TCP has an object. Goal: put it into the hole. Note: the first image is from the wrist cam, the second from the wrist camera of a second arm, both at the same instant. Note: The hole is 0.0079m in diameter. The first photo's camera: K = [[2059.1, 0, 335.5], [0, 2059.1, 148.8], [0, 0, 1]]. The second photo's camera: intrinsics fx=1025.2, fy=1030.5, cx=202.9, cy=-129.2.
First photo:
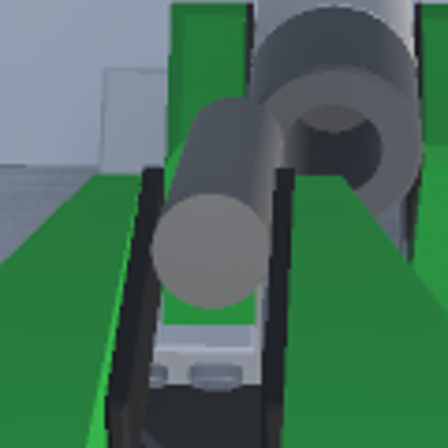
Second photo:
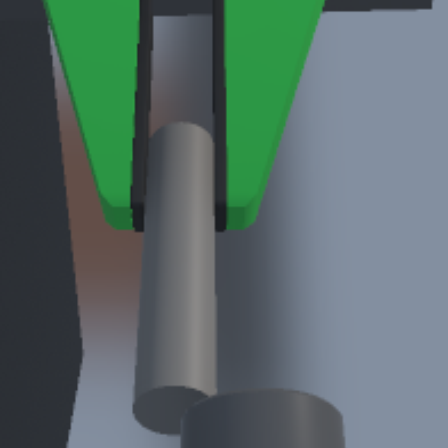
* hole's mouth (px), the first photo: (333,150)
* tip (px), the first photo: (235,143)
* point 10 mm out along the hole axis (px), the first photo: (332,205)
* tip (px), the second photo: (174,411)
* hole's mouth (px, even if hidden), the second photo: (261,418)
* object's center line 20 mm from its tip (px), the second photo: (179,229)
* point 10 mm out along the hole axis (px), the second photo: (257,306)
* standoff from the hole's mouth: 1 mm
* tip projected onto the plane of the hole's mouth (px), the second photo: (174,421)
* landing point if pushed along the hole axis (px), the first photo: (235,139)
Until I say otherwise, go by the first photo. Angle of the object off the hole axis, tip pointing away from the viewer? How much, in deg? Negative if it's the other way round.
+12
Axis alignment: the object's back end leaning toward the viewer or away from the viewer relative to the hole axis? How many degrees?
toward, 12°
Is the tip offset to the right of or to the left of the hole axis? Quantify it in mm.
left, 8 mm
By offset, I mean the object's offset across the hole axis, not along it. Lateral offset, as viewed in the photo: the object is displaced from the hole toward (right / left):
Left
